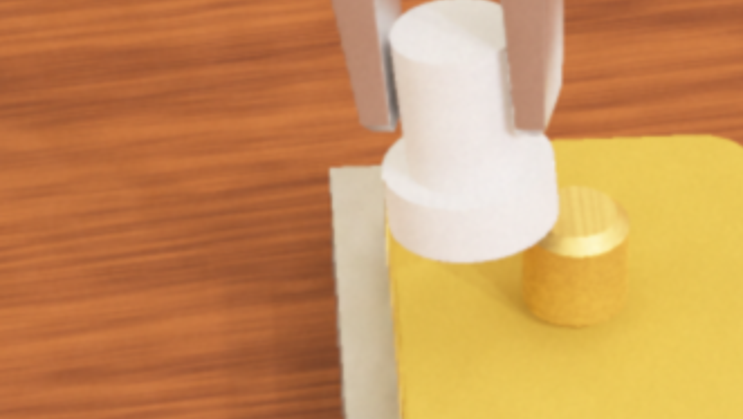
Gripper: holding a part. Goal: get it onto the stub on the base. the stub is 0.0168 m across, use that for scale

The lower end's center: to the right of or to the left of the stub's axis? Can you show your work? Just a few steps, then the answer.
Lower end at [473, 215], stub at [576, 211]
Gap along the axis ≈ 1.9 mm
Pushed straight on, it lands at [473, 224]
Its miss has a component of 102.9 px to the left
Scale that way ≈ 6.44 px/mm
Offset = 102.9 / 6.44 = 16.0 mm
=> left
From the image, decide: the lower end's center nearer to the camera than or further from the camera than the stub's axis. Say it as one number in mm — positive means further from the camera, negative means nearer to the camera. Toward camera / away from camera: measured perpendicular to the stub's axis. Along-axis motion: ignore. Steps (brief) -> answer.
Lower end at [473, 215], stub at [576, 211]
Gap along the axis ≈ 1.9 mm
Pushed straight on, it lands at [473, 224]
Its miss has a component of 14.8 px nearer to the camera
Scale that way ≈ 4.07 px/mm
Offset = 14.8 / 4.07 = 3.6 mm
=> -3.6
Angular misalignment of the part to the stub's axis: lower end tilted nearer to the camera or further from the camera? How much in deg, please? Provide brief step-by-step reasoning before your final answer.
Lower end at [473, 215]
30 mm back along its center line: [455, 50]
If it were straight, that would be at [474, 60]
The difference has a component of 11.3 px further from the camera
At about 3.97 px/mm, that's 11.3 / 3.97 = 2.8 mm
Its back end leans asin(2.8 / 30) = 5° that way, so its lower end points nearer to the camera
=> nearer, 5°
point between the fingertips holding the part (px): [462, 114]
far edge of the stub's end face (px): [576, 186]
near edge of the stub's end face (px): [576, 237]
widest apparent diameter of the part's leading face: 170 px
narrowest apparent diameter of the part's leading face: 93 px
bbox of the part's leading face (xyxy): [389, 168, 558, 263]
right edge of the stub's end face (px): [617, 212]
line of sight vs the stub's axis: 51°
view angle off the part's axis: 57°
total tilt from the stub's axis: 8°
